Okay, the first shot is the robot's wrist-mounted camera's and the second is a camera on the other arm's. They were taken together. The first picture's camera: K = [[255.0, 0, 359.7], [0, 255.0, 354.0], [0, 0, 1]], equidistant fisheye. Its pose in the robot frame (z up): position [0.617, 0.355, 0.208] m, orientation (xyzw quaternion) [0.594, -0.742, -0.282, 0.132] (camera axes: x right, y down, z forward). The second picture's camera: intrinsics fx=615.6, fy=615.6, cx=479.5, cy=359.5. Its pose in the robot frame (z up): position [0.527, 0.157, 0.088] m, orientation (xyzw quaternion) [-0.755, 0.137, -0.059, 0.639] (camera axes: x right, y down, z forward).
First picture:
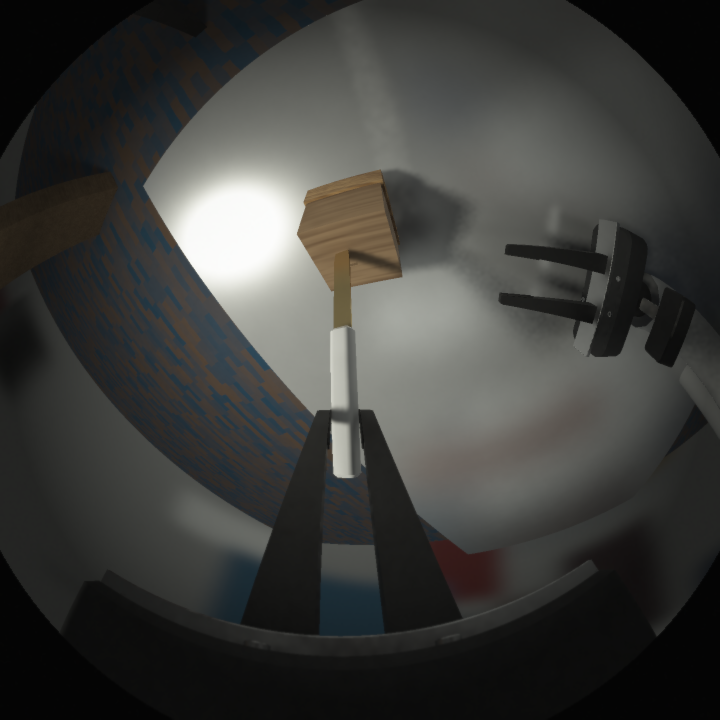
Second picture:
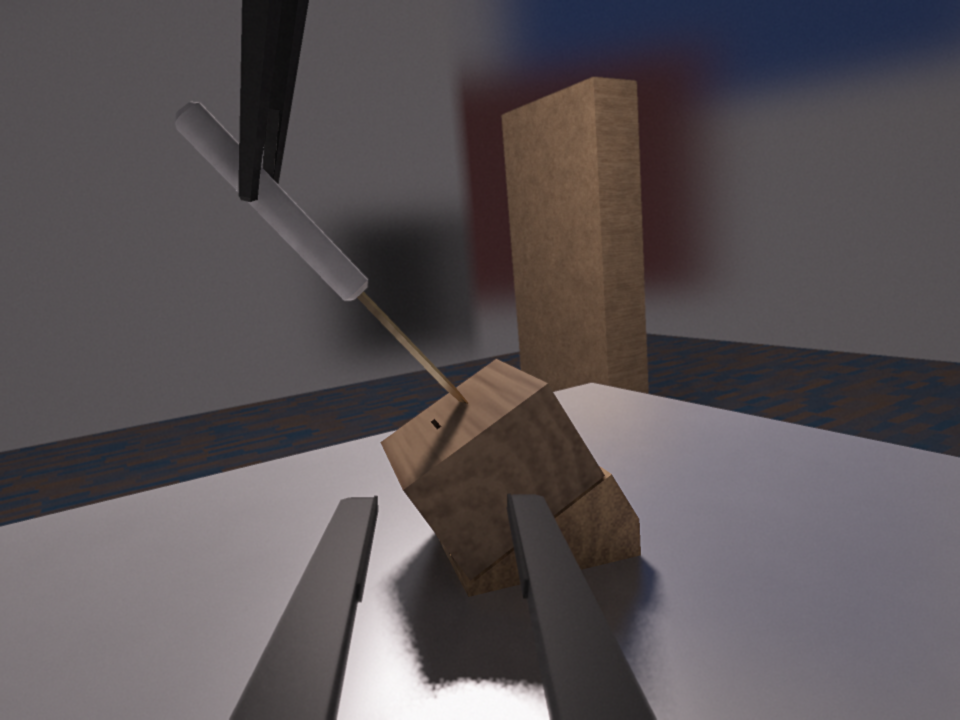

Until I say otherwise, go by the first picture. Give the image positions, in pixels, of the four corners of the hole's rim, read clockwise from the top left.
(340, 266), (357, 262), (358, 264), (341, 268)
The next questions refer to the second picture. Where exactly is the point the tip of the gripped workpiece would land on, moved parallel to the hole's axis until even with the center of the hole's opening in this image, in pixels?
(464, 402)
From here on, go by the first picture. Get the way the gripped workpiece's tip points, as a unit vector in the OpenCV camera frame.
[-0.04, -0.95, 0.32]
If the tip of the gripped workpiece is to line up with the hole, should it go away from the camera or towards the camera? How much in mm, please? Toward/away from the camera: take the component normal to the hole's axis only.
Away, 13.5 mm
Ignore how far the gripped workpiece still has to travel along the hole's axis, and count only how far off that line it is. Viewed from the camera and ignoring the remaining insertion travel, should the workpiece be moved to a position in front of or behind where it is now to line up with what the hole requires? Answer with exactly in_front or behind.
behind
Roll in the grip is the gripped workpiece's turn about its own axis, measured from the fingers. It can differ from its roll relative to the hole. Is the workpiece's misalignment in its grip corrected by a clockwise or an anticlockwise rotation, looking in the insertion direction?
Clockwise
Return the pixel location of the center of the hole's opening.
(349, 265)
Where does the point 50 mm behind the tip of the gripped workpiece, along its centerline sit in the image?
(342, 310)
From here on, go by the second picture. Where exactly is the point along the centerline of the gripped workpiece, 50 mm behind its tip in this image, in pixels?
(381, 317)
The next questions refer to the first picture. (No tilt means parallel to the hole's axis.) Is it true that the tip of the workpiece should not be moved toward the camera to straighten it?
Yes
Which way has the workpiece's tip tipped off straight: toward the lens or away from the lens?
Toward the lens, by 8.7°.
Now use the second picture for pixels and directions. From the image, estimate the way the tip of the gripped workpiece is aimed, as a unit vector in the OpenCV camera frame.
[0.65, 0.70, 0.30]
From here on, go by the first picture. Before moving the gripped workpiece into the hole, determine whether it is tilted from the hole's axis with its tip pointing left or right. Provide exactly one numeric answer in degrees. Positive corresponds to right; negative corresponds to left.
-3.4
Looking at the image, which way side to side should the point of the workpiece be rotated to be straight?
Right
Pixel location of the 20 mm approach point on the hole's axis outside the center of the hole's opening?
(348, 283)
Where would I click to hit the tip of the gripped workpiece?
(341, 252)
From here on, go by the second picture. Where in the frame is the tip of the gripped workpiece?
(463, 402)
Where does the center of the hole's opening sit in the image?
(435, 424)
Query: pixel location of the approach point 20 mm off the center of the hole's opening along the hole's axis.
(409, 386)
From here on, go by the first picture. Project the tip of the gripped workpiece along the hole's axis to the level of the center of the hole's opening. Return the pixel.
(341, 251)
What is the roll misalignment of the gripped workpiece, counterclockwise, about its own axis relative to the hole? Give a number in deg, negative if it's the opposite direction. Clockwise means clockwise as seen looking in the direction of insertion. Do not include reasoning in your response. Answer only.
8.9
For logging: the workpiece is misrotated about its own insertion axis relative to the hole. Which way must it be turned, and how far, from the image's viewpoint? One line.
clockwise 8.9 degrees
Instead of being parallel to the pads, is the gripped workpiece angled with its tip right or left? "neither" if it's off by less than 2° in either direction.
neither
